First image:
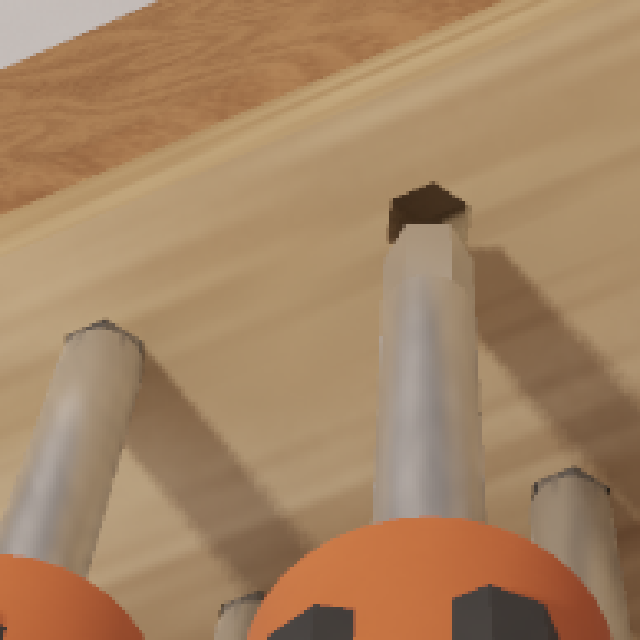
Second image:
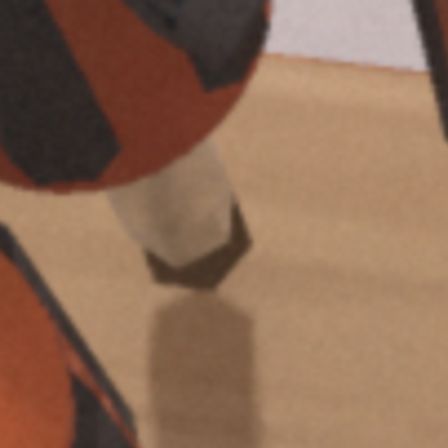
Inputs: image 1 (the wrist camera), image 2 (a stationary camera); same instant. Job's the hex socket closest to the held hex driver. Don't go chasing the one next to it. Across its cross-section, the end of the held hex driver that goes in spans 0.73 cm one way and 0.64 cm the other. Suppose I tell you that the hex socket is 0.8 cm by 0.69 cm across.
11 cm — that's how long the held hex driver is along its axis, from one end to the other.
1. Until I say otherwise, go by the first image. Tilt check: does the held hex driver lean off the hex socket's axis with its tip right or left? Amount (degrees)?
0°

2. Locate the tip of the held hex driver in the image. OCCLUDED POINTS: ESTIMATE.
(428, 257)

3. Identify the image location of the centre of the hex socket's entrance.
(429, 224)

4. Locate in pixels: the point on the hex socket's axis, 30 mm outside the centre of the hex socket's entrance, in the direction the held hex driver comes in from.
(429, 413)

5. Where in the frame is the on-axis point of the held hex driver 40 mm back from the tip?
(429, 554)

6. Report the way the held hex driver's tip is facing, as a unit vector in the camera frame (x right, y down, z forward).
[0.00, -0.30, 0.95]

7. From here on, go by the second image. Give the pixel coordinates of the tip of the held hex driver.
(182, 213)

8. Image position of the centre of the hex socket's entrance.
(193, 236)

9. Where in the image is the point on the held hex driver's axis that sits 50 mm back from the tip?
(78, 7)

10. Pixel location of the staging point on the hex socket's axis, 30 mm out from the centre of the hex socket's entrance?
(138, 126)

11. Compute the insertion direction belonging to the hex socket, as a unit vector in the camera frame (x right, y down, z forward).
[0.27, 0.08, 0.96]

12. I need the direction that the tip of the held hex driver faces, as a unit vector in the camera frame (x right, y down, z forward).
[0.27, 0.08, 0.96]

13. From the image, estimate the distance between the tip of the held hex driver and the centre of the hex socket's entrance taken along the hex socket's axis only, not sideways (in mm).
6 mm

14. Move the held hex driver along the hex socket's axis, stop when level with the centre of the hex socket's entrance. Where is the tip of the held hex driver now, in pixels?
(193, 235)

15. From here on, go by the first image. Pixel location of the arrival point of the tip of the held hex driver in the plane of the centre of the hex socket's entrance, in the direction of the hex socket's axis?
(428, 223)

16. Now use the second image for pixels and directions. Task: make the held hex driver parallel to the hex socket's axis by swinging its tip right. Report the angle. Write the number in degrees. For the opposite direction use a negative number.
0
